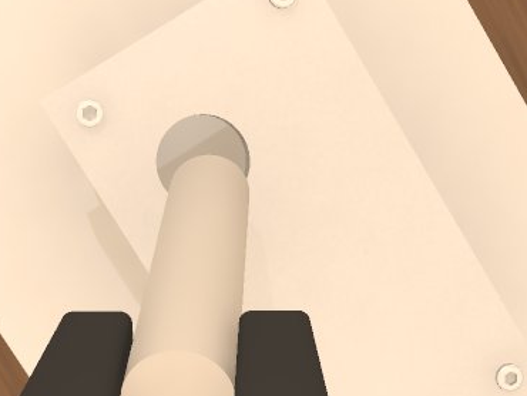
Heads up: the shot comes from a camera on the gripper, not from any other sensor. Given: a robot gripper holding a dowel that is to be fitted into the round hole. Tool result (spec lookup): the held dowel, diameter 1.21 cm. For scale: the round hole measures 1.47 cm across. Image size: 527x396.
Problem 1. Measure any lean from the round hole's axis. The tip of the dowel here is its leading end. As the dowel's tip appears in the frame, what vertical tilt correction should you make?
Tip tilted down
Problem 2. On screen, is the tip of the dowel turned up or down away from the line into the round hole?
up
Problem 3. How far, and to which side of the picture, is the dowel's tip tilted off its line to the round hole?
9° to the right
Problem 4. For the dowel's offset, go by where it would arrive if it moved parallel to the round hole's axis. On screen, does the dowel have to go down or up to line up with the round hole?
Up
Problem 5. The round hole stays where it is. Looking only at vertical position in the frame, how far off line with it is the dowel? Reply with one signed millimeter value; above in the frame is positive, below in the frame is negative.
-5 mm
